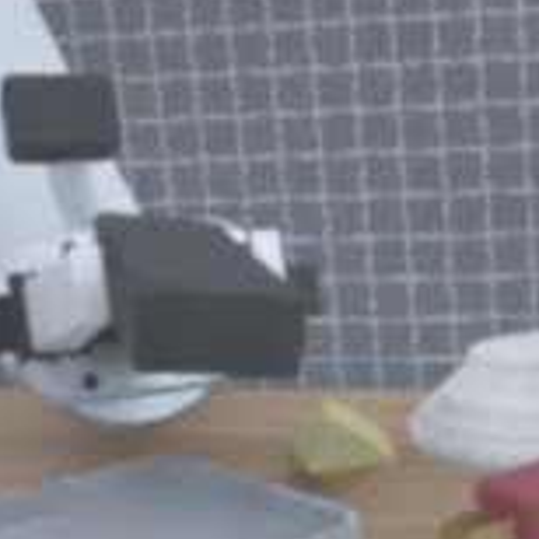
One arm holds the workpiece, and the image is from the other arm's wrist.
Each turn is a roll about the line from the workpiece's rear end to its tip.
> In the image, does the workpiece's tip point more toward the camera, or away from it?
Toward

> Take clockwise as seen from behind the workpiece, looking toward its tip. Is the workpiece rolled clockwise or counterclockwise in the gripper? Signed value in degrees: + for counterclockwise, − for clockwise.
11
